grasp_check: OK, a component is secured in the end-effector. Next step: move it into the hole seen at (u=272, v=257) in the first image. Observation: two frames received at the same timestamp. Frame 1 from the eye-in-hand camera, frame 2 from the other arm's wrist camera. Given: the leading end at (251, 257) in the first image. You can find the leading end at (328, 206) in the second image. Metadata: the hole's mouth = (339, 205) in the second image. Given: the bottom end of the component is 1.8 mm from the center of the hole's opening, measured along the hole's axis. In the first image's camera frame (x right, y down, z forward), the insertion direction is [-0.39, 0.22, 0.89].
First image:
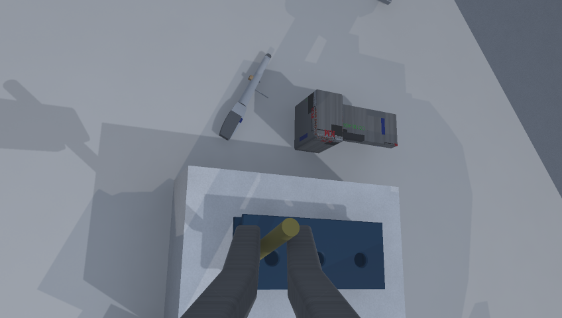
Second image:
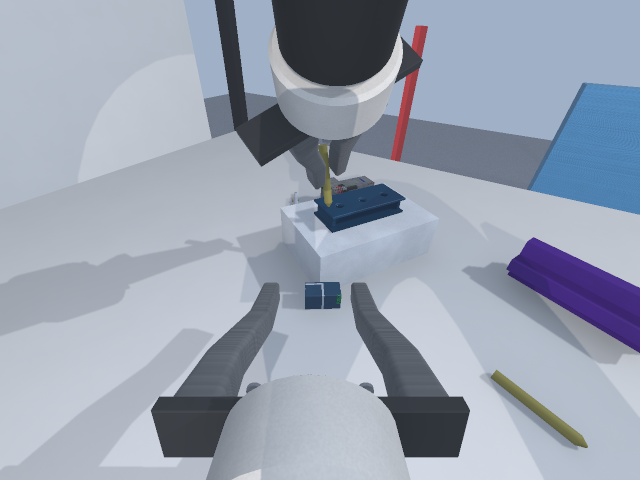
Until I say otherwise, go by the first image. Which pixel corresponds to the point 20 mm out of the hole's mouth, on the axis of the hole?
(289, 256)

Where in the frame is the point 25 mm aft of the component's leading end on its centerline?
(267, 244)

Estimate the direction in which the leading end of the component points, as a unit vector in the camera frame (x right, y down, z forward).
[-0.34, 0.40, 0.85]

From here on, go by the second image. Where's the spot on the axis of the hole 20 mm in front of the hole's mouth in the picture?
(341, 184)

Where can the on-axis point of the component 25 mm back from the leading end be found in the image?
(325, 178)

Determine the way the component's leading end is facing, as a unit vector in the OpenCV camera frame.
[0.11, 0.87, 0.48]

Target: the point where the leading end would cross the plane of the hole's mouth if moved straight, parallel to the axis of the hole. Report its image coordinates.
(328, 208)

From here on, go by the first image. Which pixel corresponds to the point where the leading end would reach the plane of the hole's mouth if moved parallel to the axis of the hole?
(249, 257)

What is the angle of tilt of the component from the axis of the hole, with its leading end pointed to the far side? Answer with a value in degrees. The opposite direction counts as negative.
2

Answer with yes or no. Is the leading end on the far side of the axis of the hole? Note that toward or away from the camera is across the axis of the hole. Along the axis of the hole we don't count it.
No

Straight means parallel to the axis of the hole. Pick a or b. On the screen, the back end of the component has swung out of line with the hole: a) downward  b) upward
b

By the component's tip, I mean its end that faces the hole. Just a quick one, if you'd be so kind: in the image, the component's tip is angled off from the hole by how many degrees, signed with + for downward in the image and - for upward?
+11°

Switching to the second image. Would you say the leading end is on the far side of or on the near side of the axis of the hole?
Near side

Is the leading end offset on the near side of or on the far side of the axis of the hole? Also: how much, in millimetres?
6 mm to the near side
